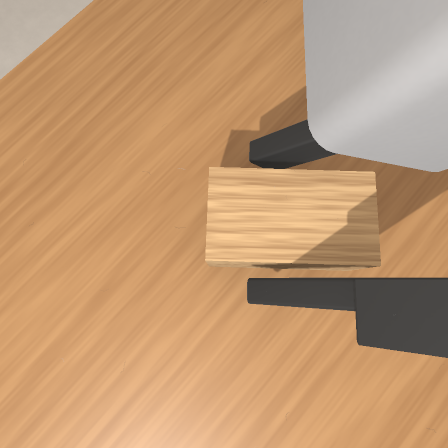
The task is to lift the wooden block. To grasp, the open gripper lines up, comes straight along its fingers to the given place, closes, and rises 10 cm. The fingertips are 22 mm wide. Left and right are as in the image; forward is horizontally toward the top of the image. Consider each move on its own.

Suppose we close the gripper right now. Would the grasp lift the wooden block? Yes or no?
Yes

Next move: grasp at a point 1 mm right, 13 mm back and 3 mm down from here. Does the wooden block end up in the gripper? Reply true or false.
false

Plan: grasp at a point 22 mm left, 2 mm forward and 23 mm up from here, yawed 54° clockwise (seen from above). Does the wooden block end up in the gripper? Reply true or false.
false

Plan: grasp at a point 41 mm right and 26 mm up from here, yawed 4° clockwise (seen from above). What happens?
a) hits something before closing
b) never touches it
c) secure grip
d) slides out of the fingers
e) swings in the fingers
b

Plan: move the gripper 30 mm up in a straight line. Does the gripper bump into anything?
No.

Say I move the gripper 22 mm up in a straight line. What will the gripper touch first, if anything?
Nothing

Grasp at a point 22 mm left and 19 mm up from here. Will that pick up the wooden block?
Yes

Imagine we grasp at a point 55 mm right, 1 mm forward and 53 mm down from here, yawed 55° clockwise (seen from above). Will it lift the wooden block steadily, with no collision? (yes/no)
no

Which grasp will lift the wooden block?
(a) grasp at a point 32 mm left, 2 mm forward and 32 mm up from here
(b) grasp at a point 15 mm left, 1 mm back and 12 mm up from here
(b)
